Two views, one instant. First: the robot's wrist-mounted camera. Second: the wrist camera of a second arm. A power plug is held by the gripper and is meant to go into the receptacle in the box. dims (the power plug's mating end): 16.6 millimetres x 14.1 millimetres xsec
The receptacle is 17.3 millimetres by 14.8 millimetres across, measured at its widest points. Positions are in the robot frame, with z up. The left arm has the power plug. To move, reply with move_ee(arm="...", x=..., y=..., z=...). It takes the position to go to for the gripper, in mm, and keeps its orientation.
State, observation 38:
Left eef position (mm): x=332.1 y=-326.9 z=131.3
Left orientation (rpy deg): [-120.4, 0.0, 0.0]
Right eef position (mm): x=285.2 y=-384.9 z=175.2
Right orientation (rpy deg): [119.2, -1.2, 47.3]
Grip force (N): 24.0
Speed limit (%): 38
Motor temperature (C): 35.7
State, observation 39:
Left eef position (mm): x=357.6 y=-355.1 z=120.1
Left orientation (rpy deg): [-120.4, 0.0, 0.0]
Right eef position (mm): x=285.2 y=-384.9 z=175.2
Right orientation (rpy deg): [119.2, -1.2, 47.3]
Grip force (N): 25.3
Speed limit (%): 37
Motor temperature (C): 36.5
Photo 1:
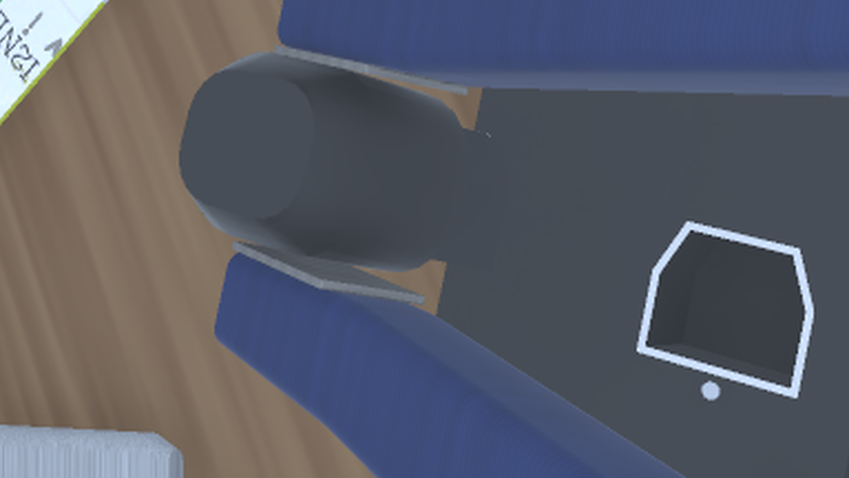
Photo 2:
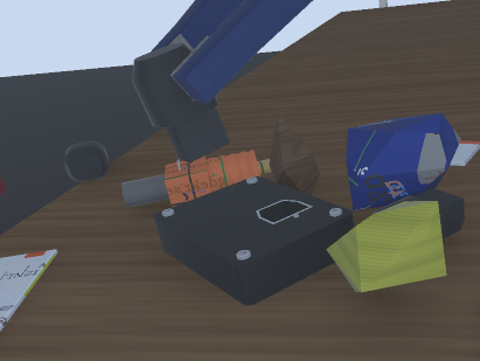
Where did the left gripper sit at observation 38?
x=332.1 y=-326.9 z=131.3
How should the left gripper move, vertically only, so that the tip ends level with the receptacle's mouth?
move_ee(arm="left", x=357.6, y=-355.1, z=89.1)
